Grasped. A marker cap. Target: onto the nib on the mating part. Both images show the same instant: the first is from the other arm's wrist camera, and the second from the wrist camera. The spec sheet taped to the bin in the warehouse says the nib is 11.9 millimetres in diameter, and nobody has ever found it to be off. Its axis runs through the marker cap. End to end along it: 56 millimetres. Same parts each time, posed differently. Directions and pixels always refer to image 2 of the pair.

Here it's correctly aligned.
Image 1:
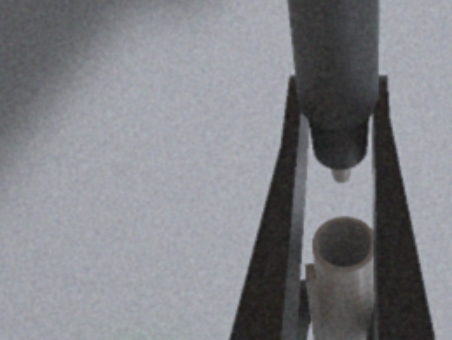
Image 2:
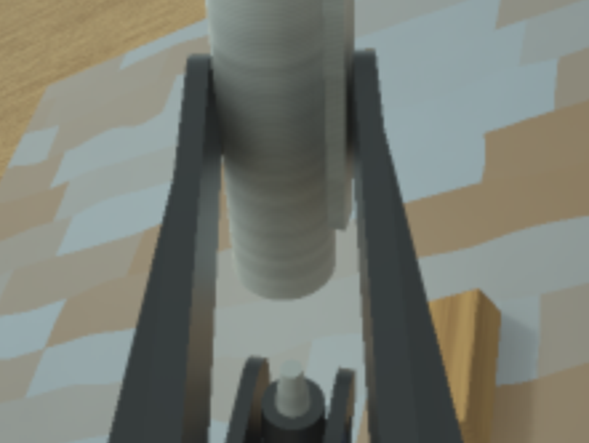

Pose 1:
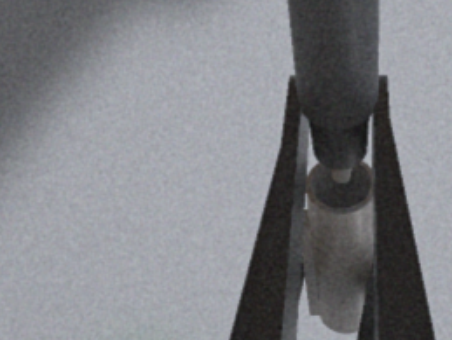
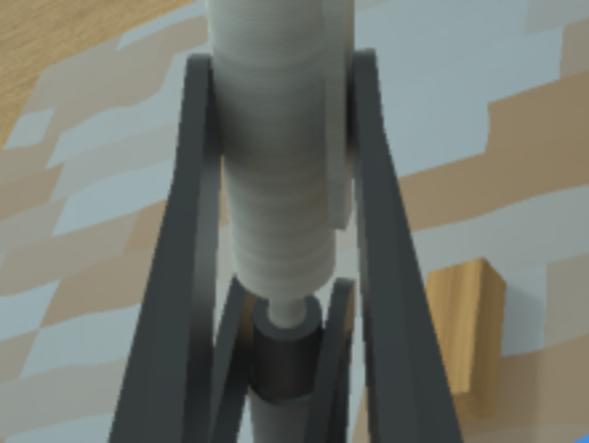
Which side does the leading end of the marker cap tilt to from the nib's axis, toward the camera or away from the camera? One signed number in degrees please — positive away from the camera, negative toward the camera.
0
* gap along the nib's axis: 2.5 mm

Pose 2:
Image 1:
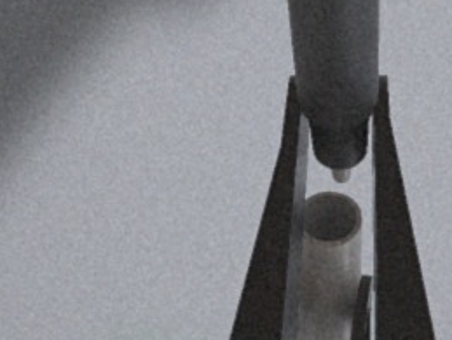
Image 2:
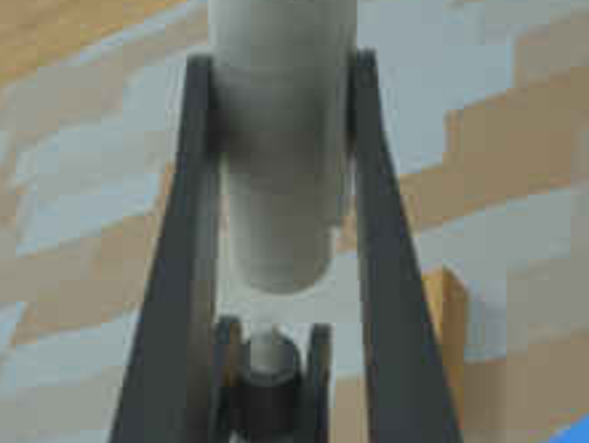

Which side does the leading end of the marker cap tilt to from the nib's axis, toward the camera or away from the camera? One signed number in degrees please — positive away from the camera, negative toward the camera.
3

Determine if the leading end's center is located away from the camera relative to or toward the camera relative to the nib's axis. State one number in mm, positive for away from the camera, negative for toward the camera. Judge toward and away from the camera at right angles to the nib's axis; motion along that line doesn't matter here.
-0.3
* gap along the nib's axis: 16.3 mm

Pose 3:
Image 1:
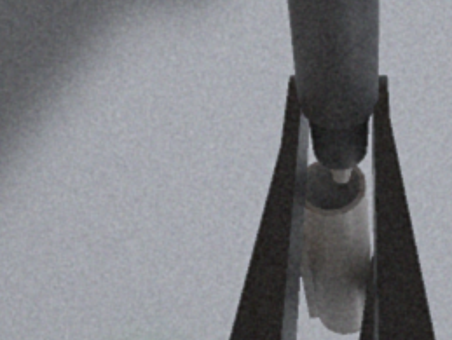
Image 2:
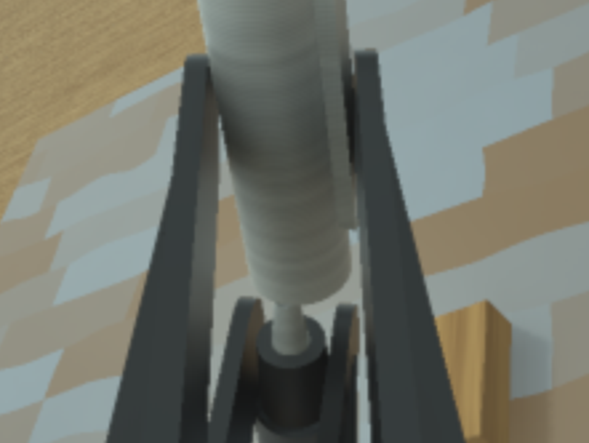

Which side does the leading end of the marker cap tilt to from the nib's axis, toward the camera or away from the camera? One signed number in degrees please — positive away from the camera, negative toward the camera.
0

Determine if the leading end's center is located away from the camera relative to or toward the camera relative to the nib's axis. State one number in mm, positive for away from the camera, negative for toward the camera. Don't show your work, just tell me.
0.9
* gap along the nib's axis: 5.3 mm

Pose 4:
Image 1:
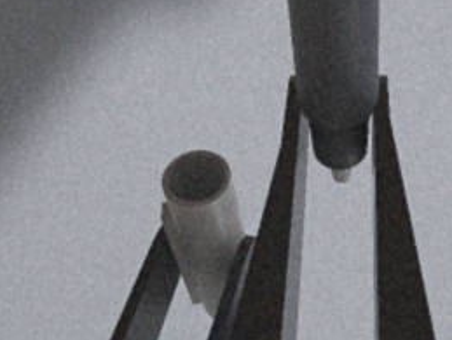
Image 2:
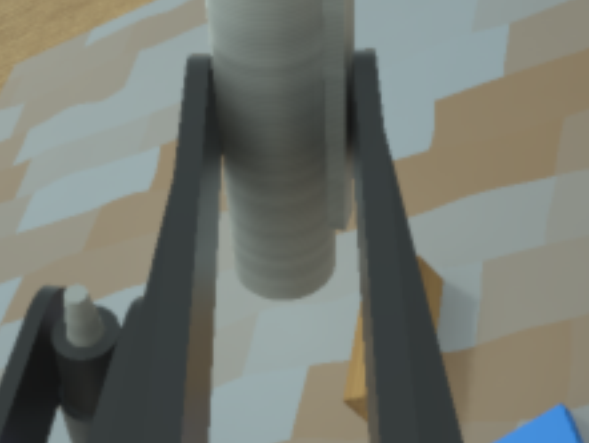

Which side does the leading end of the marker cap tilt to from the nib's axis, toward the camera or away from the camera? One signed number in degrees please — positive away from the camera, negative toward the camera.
0

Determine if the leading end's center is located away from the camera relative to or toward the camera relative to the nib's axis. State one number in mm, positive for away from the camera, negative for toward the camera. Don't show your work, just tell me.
-7.0
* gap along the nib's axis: 7.1 mm
